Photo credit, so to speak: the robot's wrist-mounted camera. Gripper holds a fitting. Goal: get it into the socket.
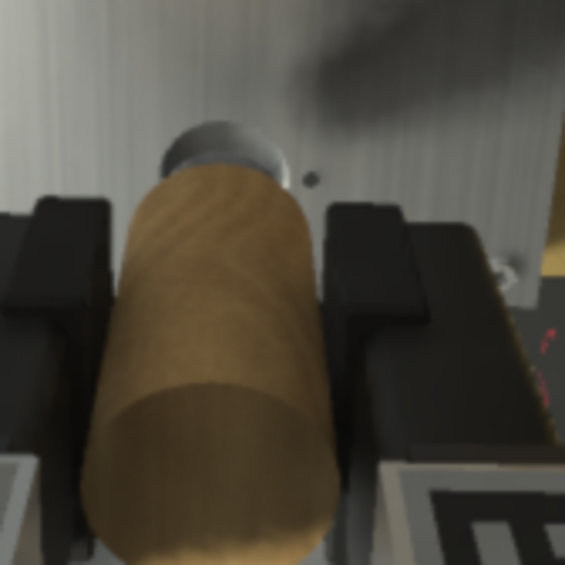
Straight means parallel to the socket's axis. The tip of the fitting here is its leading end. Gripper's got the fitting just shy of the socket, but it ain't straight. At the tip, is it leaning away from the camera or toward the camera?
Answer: Away

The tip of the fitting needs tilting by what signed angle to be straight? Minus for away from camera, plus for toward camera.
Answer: +3°

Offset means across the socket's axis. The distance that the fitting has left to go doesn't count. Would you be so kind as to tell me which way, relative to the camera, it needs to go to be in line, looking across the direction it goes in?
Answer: Away from the camera
